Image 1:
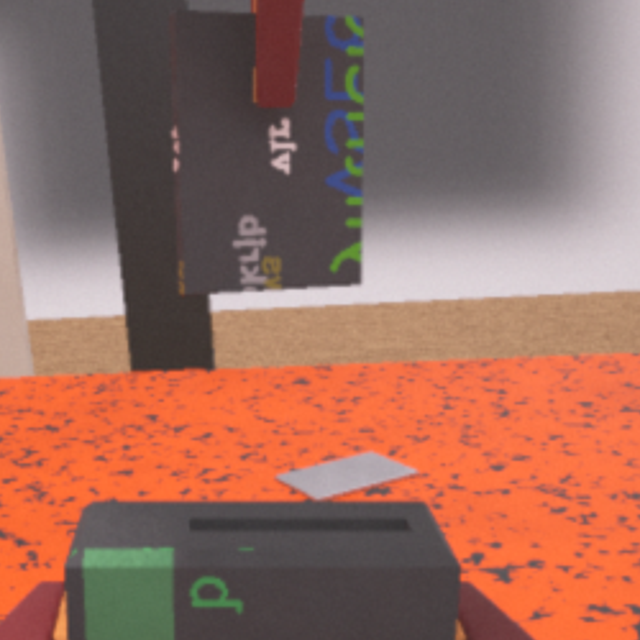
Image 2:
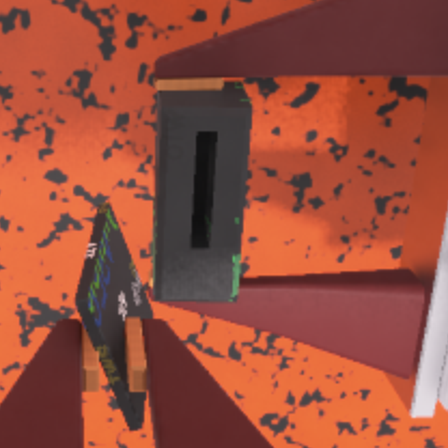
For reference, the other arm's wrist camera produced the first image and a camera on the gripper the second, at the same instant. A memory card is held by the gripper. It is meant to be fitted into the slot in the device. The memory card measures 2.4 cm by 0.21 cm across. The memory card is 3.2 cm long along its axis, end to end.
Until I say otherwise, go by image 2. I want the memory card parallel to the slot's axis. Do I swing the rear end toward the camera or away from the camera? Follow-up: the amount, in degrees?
1° toward
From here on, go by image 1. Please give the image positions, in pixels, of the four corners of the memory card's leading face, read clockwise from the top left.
(178, 294), (354, 284), (362, 285), (184, 295)
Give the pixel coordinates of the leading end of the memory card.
(272, 290)
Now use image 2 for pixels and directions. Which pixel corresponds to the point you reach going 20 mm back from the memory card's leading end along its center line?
(116, 322)
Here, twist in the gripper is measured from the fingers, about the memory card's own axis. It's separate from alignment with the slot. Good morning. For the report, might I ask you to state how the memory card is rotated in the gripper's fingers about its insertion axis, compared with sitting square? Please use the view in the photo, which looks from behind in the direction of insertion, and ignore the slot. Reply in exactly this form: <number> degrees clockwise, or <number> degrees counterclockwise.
21 degrees counterclockwise
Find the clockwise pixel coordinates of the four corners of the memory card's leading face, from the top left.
(98, 204), (110, 200), (154, 313), (143, 316)
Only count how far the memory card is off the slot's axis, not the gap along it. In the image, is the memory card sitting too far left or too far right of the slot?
Left
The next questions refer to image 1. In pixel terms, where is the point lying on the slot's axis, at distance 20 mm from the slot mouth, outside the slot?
(303, 358)
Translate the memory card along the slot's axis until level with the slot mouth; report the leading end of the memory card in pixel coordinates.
(268, 479)
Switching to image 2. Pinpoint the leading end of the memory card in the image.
(127, 260)
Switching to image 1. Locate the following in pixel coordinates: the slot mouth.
(298, 524)
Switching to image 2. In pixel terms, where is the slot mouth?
(203, 191)
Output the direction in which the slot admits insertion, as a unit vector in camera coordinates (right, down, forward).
[0.06, -0.41, 0.91]
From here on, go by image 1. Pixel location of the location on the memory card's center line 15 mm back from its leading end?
(270, 165)
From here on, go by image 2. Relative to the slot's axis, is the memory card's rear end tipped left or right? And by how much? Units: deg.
5° left
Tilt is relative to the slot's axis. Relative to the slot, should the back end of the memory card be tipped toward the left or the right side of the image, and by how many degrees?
Toward the right side, 5 degrees
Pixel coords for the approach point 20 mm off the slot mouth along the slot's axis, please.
(213, 235)
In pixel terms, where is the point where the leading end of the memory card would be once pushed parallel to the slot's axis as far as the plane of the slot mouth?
(126, 202)
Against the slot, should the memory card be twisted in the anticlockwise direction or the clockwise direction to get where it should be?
clockwise
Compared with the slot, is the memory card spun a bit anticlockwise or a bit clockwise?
anticlockwise
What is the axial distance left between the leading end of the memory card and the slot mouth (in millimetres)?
25.1
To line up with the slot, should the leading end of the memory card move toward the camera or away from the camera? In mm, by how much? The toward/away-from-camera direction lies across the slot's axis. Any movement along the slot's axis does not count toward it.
0.5 mm toward
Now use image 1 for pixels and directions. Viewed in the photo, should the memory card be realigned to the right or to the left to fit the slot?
Right
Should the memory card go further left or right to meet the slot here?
right
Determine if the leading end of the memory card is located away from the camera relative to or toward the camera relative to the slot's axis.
Away
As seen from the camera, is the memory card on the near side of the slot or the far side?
far
